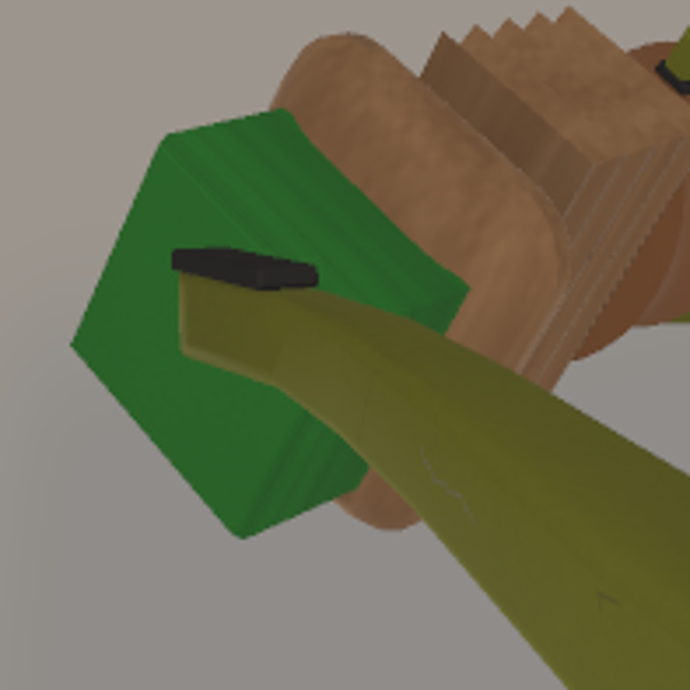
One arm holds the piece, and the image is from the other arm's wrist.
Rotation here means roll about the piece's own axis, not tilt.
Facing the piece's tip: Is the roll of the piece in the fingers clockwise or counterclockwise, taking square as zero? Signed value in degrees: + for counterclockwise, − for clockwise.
2.8
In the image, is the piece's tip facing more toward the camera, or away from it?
Toward
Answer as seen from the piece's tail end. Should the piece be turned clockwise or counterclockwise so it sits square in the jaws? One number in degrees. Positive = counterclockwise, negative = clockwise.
2.8
